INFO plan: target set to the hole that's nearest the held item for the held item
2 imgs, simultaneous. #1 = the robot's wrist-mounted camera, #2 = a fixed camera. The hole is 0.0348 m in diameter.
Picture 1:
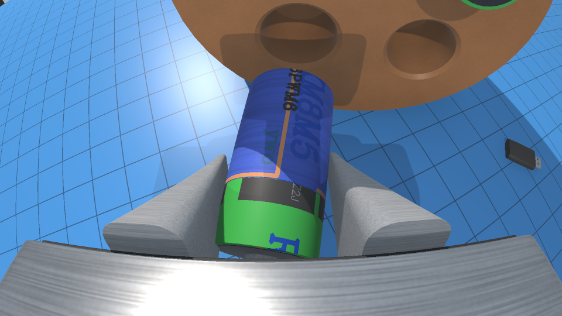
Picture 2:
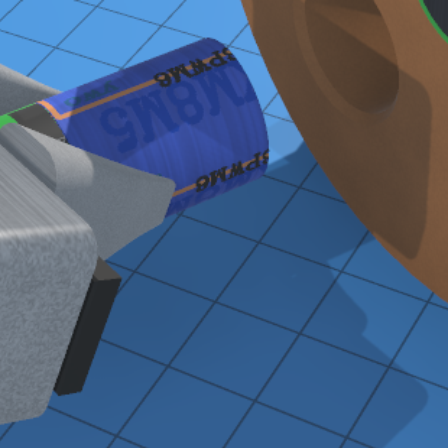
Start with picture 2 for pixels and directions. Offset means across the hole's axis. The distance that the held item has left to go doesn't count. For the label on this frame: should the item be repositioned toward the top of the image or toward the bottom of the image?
Top
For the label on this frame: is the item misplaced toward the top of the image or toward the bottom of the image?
Bottom
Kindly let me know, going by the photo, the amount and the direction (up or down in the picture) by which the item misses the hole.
Down, 2.3 mm
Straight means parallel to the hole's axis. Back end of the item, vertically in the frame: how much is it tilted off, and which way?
3°, up
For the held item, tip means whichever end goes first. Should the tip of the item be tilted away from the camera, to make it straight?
Yes
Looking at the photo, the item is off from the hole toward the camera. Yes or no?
No
